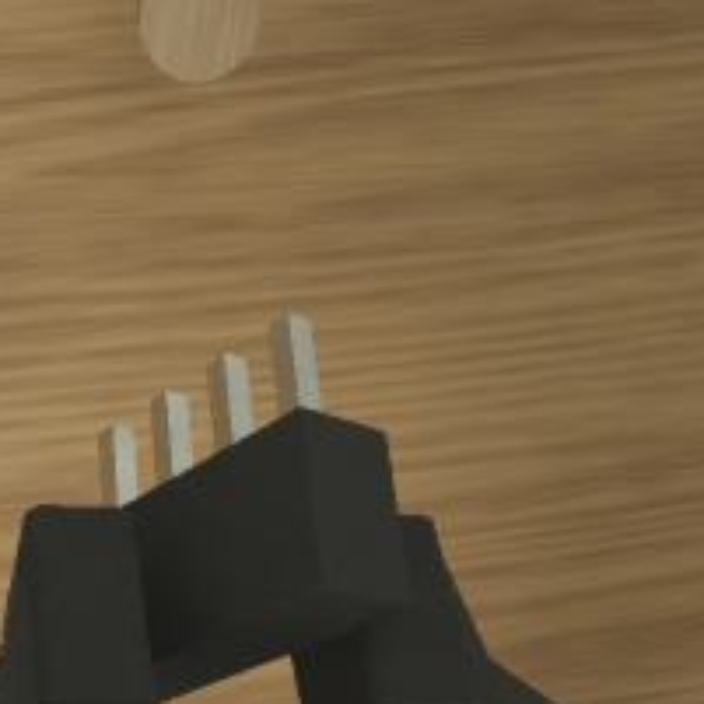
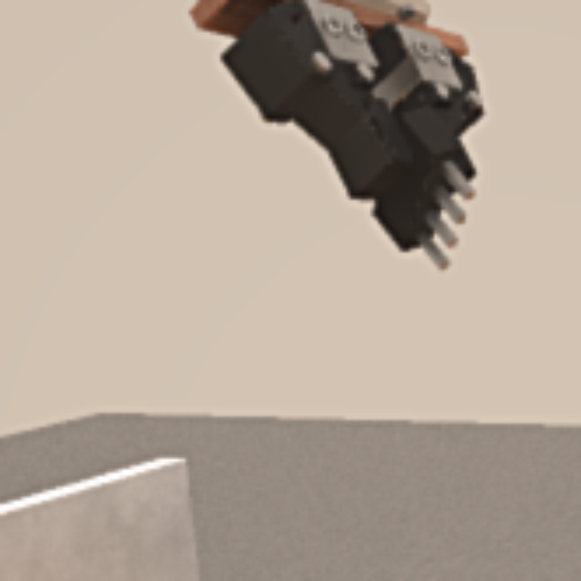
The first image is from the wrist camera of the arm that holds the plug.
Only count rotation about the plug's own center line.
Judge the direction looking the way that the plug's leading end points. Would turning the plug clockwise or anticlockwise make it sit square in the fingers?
Anticlockwise
